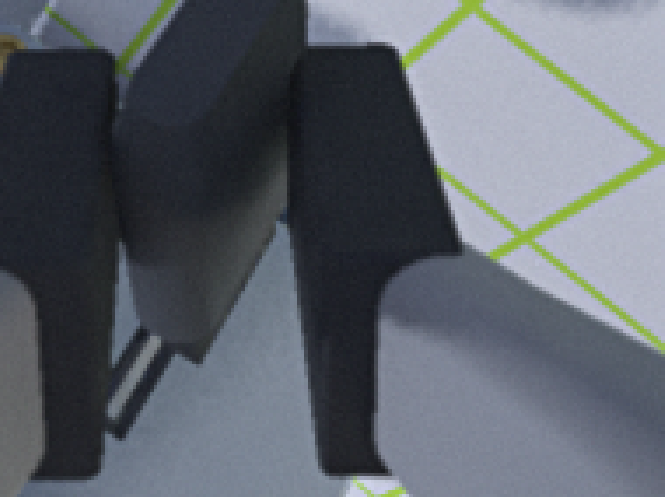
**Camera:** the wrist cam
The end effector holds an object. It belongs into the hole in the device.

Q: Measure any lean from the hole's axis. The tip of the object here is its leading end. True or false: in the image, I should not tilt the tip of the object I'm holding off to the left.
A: False
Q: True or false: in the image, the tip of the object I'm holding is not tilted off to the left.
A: True
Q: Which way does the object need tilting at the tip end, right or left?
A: Left
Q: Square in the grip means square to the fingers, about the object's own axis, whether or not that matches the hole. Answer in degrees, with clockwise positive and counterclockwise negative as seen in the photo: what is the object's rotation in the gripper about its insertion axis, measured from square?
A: +31.3°
